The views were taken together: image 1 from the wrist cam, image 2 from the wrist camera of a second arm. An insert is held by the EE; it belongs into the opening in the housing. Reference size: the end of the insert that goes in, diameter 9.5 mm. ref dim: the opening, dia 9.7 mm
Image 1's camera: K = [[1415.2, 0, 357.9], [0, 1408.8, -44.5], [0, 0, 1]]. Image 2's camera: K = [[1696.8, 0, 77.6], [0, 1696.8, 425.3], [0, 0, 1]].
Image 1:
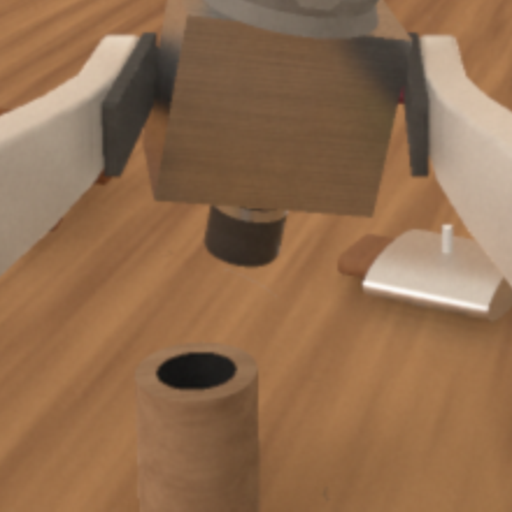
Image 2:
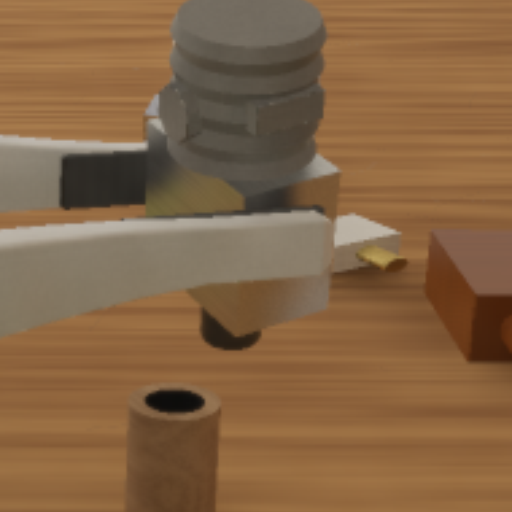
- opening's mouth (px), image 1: [196, 370]
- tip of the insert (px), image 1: [241, 248]
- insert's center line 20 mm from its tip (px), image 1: [270, 100]
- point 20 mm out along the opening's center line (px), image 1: [192, 214]
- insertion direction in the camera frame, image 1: [0.00, 0.98, 0.20]
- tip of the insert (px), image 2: [230, 334]
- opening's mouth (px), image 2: [174, 401]
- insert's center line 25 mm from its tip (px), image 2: [239, 190]
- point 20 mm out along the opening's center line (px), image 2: [179, 282]
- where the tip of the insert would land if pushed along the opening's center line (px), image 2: [226, 409]
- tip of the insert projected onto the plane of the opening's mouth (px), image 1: [242, 343]
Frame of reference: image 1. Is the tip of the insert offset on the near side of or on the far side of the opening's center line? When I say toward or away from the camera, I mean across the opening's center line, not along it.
far side
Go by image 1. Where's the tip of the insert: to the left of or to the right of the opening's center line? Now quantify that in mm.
5.7 mm right
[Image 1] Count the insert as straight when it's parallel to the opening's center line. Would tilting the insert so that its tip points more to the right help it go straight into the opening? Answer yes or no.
yes
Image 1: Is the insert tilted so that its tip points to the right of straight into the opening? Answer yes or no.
no
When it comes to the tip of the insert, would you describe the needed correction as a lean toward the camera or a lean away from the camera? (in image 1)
Toward
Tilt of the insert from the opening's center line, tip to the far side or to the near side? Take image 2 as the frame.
far side
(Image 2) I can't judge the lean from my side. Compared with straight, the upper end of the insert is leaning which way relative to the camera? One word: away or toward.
toward
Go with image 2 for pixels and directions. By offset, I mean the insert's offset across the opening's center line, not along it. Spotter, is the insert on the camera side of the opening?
Yes
